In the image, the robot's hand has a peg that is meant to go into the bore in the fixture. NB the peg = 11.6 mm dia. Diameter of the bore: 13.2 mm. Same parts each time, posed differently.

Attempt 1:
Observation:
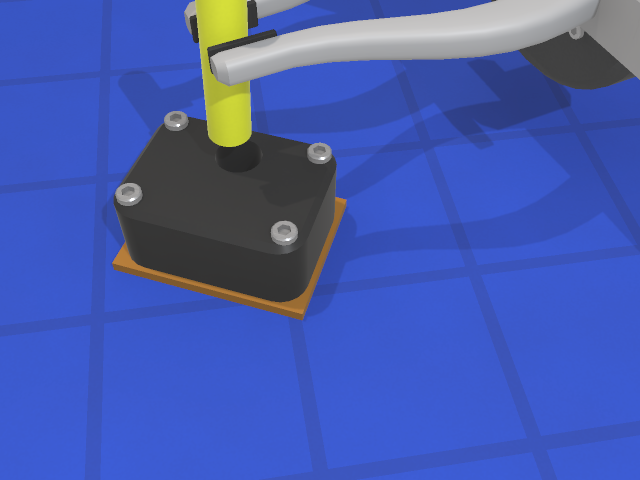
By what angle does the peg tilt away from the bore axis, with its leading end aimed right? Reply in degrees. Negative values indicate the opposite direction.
-2
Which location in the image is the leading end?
(230, 135)
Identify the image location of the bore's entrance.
(238, 155)

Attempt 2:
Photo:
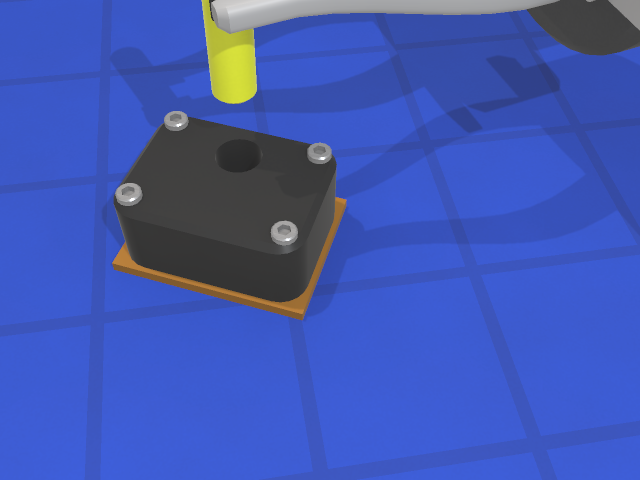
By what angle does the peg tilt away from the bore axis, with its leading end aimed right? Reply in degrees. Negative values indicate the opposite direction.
-1
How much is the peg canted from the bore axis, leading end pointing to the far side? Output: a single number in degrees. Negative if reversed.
-2
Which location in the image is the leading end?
(234, 93)
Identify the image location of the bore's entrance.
(238, 155)

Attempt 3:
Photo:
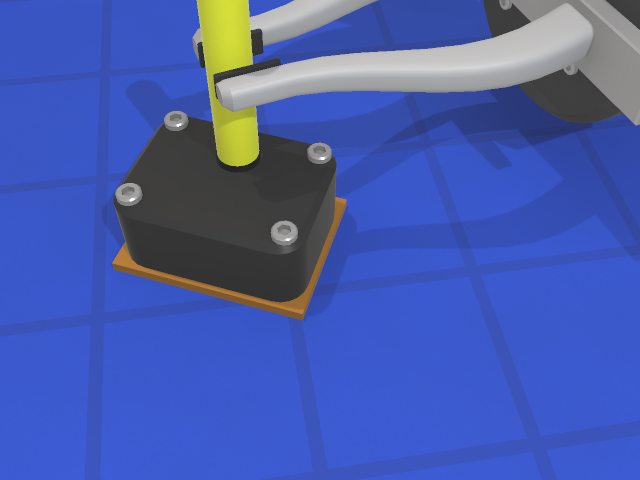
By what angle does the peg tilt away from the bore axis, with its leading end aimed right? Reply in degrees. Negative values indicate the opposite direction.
0
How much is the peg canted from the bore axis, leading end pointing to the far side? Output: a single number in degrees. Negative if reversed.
0
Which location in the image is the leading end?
(238, 155)
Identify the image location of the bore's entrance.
(238, 155)

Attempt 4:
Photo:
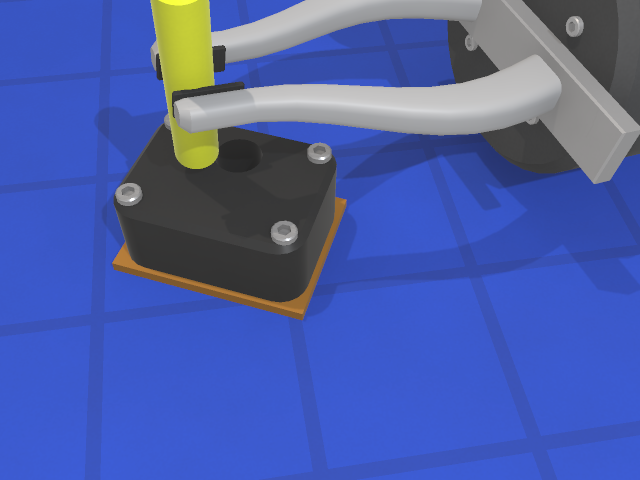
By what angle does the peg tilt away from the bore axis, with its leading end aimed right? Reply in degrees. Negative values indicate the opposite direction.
-2
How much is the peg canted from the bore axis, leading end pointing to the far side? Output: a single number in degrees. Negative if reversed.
13
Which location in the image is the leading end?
(197, 153)
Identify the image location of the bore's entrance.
(238, 155)

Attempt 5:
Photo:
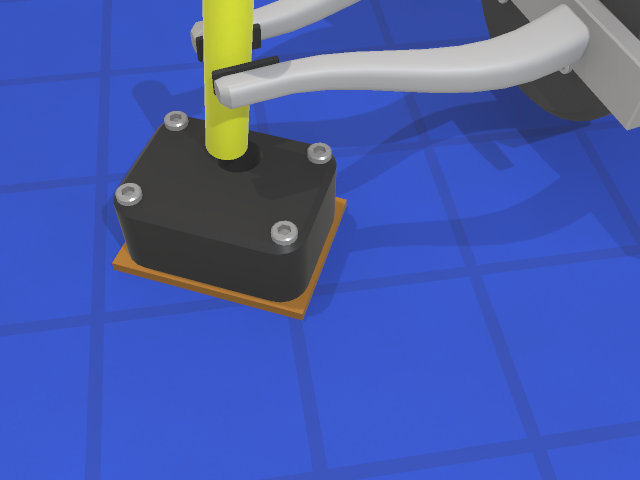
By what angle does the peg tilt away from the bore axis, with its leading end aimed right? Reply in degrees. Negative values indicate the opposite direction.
-5
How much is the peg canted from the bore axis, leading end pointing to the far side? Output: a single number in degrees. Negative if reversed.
3
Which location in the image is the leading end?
(226, 148)
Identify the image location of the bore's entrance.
(238, 155)

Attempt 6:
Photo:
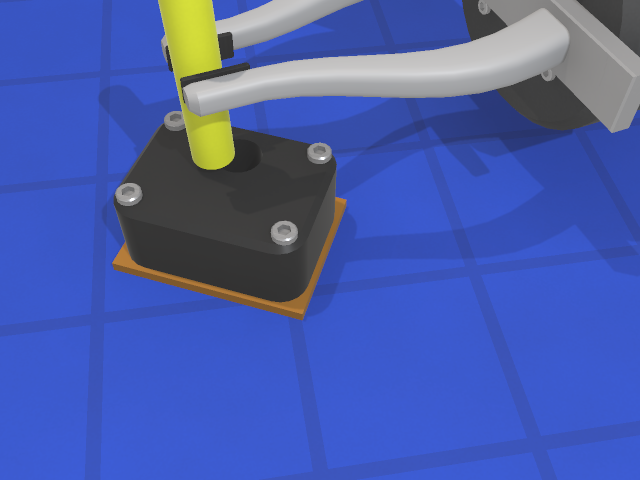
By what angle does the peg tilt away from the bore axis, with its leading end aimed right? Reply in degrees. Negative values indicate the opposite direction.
2
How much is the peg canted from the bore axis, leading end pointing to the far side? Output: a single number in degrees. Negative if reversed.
1
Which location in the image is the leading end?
(214, 157)
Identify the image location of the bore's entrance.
(238, 155)

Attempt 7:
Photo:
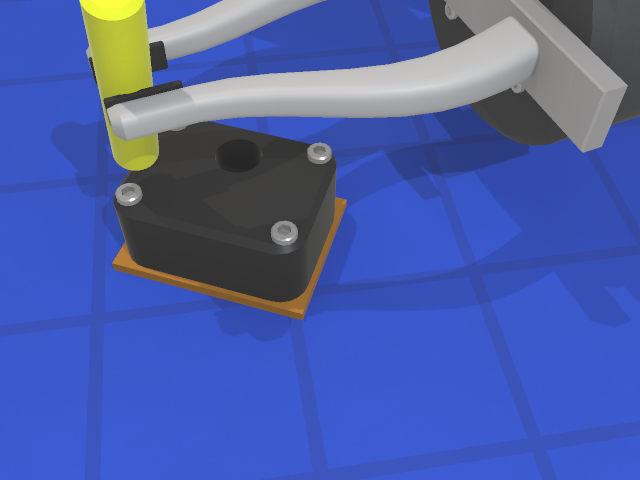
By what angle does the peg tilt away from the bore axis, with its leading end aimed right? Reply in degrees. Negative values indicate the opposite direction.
-4
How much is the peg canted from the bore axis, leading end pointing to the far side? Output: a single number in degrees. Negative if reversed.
18
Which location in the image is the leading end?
(136, 153)
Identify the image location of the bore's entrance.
(238, 155)
